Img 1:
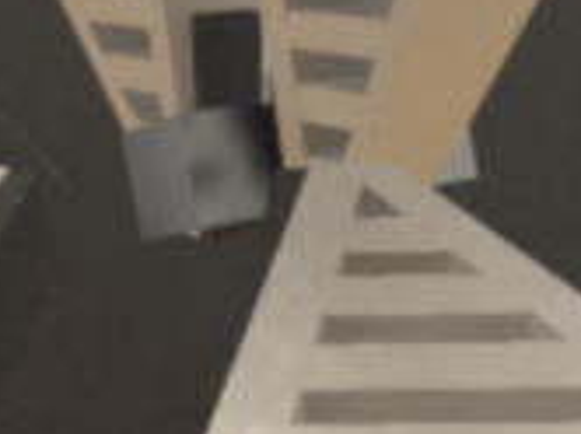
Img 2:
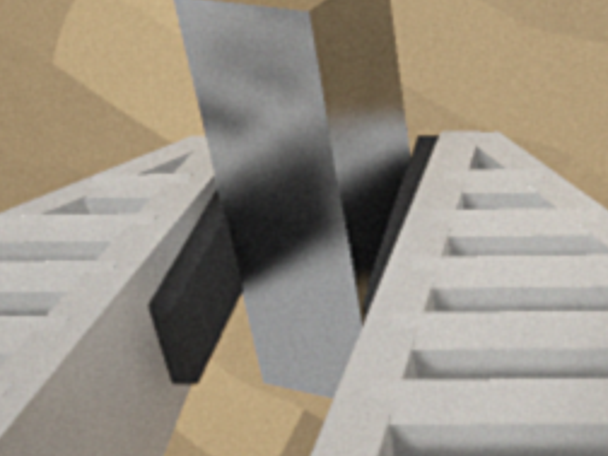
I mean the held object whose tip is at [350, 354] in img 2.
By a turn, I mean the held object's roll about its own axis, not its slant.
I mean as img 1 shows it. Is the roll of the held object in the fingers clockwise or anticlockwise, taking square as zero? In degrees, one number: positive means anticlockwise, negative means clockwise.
16.8
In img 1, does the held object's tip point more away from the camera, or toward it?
Toward
